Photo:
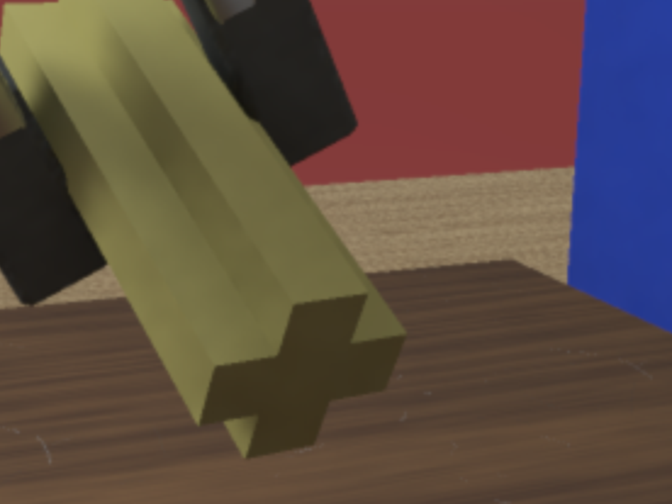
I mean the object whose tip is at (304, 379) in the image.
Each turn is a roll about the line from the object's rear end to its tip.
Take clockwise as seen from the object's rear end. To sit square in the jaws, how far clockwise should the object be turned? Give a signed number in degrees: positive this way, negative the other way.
+30
